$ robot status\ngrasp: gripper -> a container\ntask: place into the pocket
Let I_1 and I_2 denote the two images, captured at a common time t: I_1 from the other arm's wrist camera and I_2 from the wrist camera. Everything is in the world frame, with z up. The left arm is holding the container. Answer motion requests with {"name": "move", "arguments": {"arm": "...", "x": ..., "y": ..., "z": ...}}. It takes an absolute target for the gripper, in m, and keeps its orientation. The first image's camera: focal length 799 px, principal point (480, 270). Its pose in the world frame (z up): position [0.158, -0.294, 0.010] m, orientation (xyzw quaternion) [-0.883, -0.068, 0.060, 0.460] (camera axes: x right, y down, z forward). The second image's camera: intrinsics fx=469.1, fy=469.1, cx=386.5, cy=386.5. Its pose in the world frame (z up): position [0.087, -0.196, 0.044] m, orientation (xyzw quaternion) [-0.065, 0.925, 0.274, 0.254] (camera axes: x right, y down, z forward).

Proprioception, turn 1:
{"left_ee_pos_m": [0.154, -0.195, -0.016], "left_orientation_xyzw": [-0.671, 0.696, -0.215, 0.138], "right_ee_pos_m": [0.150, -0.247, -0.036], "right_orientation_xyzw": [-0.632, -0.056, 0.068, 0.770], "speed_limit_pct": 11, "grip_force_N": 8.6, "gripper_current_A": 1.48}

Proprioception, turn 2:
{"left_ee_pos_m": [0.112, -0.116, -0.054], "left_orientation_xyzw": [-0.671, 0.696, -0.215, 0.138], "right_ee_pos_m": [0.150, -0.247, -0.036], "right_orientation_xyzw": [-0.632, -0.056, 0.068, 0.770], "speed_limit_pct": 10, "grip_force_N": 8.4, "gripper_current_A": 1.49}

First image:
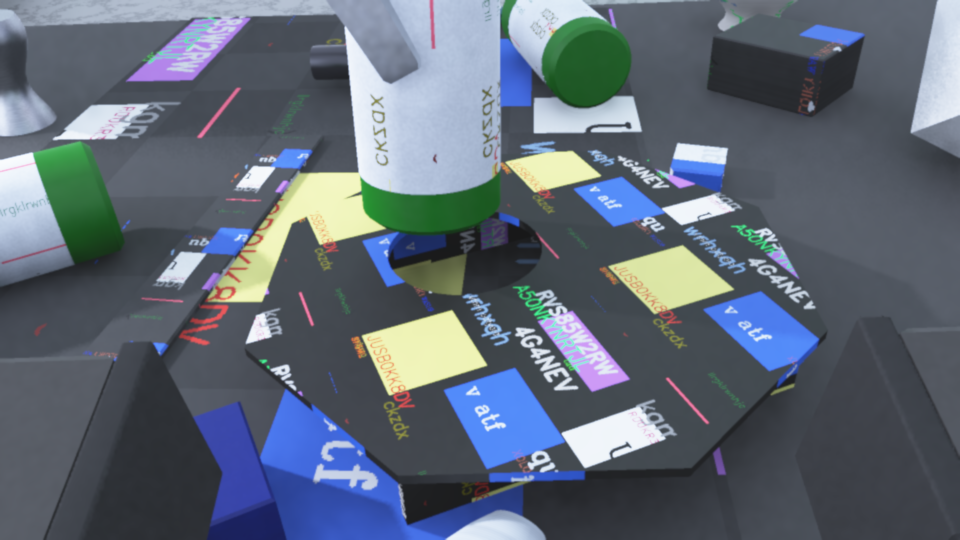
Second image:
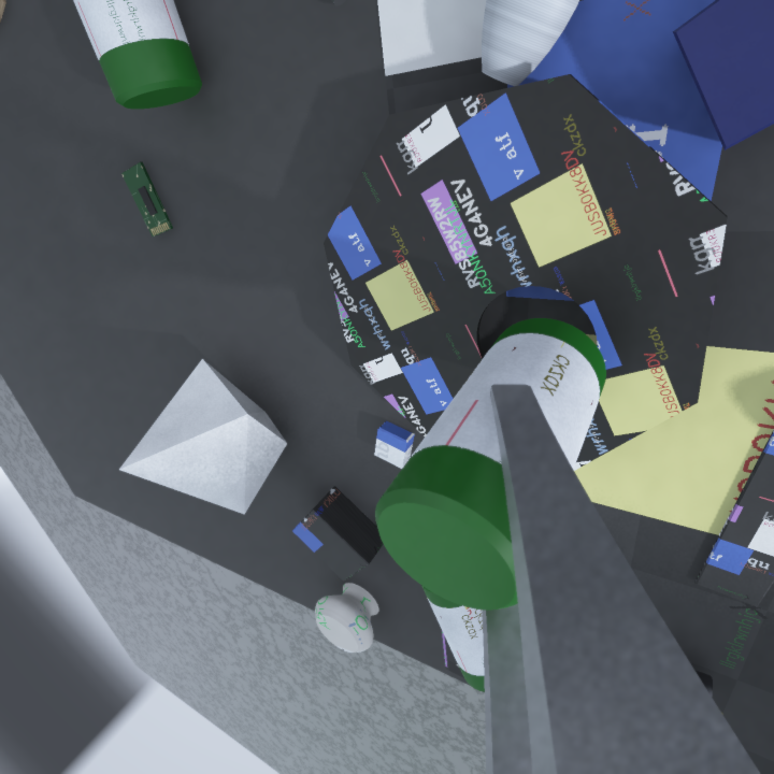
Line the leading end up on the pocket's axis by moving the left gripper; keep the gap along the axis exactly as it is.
{"name": "move", "arguments": {"arm": "left", "x": 0.120, "y": -0.116, "z": -0.054}}

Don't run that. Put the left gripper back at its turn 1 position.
{"name": "move", "arguments": {"arm": "left", "x": 0.154, "y": -0.195, "z": -0.016}}

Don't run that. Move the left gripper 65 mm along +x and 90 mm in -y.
{"name": "move", "arguments": {"arm": "left", "x": 0.177, "y": -0.206, "z": -0.054}}
